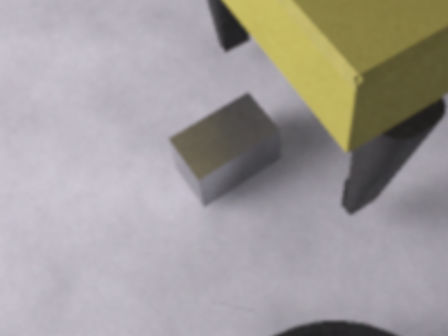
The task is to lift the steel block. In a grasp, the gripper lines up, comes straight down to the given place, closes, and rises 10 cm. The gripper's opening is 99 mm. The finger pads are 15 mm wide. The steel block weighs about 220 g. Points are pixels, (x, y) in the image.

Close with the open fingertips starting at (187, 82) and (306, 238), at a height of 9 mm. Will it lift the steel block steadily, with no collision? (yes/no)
yes
